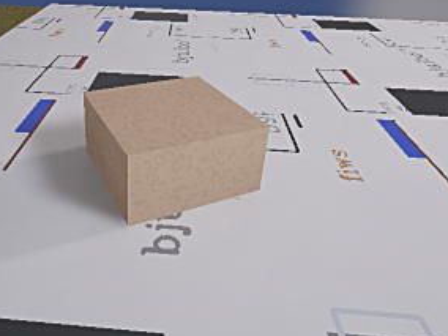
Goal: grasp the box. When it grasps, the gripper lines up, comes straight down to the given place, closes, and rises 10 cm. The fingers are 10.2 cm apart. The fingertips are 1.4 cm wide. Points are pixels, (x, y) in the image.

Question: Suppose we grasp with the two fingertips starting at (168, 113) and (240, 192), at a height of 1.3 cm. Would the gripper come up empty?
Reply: No
